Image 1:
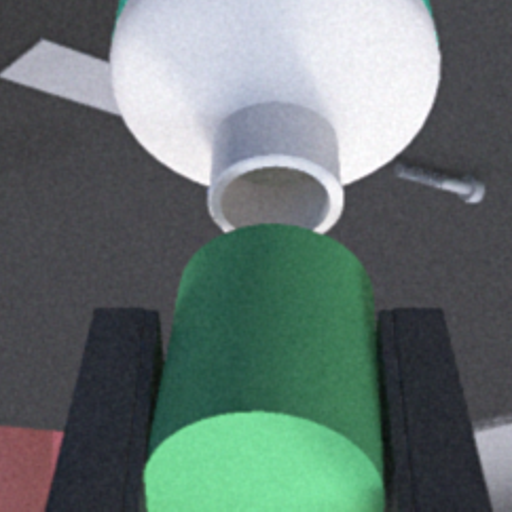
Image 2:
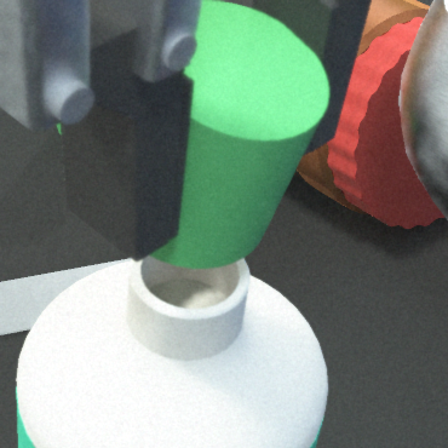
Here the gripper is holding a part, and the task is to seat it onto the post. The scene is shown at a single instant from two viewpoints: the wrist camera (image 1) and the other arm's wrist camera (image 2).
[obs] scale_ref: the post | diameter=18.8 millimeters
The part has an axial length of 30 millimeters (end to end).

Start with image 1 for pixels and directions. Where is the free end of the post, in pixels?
[275, 204]
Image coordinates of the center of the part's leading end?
[276, 298]
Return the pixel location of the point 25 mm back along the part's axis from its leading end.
[265, 461]
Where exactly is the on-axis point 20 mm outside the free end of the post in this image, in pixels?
[276, 326]
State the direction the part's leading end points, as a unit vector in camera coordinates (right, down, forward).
[0.05, -0.46, 0.89]
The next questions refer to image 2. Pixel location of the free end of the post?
[190, 272]
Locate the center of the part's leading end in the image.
[185, 202]
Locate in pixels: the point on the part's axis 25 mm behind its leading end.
[230, 91]
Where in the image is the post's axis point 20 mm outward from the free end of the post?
[201, 182]
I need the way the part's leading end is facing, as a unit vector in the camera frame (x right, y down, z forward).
[-0.44, 0.56, 0.70]
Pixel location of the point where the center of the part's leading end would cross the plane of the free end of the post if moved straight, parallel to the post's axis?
[178, 263]
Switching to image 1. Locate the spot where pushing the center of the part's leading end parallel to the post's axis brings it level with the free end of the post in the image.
[275, 216]
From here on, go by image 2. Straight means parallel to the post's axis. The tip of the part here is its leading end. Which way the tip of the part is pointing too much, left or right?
It points too much to the left.
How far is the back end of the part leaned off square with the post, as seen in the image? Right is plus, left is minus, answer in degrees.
10°
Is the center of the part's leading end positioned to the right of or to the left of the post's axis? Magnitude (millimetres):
left, 2.0 mm
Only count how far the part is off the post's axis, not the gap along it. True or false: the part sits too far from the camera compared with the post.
True
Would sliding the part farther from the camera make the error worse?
Yes
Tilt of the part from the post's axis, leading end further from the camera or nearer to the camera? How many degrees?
further, 5 degrees
